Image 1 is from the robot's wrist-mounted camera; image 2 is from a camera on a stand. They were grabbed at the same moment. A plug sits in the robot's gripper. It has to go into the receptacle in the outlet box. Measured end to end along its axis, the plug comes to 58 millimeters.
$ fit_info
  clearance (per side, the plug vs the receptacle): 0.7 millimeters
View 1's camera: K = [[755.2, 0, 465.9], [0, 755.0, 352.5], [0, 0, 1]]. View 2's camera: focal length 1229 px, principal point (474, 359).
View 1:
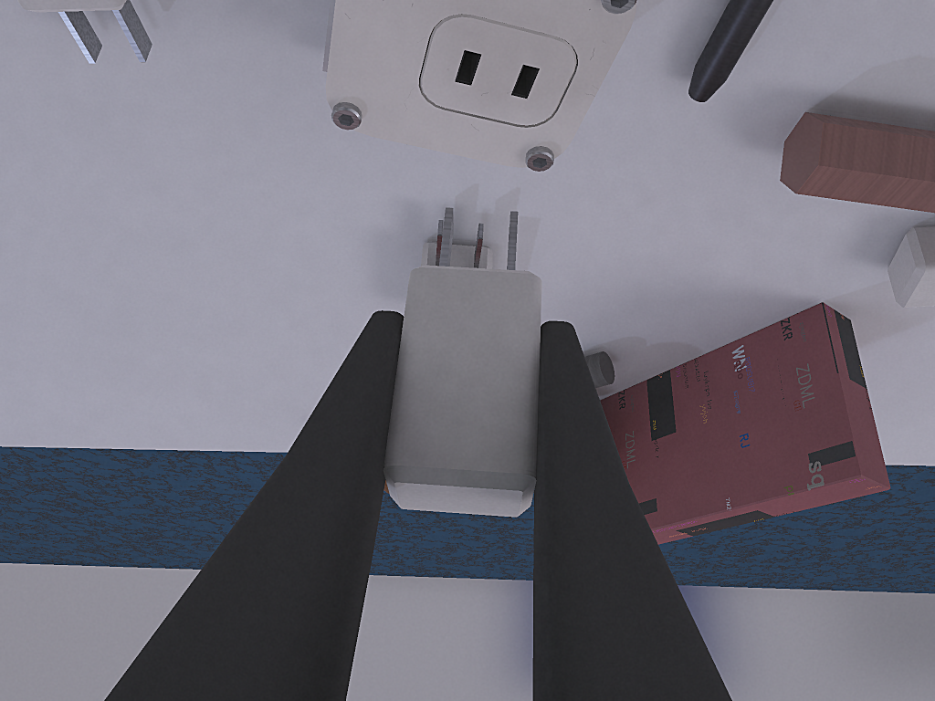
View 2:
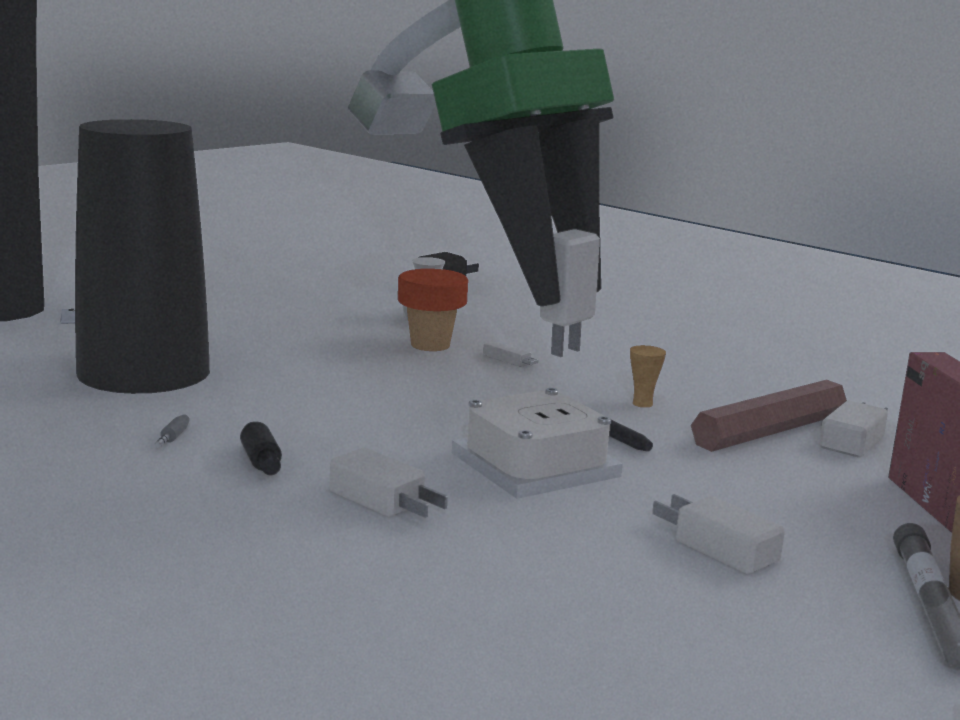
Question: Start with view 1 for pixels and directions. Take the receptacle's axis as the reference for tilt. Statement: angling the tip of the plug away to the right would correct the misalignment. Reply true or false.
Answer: false

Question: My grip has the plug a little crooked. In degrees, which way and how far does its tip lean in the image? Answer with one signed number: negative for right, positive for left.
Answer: -2°

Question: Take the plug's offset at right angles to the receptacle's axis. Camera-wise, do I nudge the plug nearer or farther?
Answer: nearer

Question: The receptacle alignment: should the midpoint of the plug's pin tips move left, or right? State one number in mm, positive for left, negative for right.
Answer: -1.9

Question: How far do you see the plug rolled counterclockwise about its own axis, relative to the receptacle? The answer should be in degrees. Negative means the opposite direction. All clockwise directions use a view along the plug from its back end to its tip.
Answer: +15

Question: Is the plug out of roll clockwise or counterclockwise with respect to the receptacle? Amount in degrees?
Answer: 15 degrees counterclockwise

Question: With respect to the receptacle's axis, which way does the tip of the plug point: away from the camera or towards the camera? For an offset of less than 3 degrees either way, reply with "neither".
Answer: neither

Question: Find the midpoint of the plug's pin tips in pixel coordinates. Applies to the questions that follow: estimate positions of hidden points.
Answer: (481, 218)

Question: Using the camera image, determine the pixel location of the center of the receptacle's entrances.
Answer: (496, 75)

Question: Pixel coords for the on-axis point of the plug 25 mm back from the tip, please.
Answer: (473, 325)

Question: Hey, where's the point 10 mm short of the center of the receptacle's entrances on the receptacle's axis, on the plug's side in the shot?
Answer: (495, 108)

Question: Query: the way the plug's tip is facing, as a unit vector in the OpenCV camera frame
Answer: [0.07, -0.87, 0.49]

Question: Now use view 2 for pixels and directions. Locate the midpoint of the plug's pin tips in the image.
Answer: (565, 353)

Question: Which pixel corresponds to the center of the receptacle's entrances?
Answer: (552, 413)

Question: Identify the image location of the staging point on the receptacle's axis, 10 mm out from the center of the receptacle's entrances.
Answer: (554, 394)

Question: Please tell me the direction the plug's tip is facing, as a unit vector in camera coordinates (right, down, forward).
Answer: [-0.03, 0.95, 0.32]

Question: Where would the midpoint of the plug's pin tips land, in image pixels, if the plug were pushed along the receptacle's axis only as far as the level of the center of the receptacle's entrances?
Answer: (560, 418)

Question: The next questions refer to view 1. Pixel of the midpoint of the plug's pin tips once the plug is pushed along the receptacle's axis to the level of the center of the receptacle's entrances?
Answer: (487, 99)

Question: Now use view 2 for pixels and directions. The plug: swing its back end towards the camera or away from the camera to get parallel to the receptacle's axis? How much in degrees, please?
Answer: 1 degree away

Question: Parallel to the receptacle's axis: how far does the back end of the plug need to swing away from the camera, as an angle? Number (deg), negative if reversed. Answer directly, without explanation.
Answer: +1

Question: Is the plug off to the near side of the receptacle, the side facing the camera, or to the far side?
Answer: near
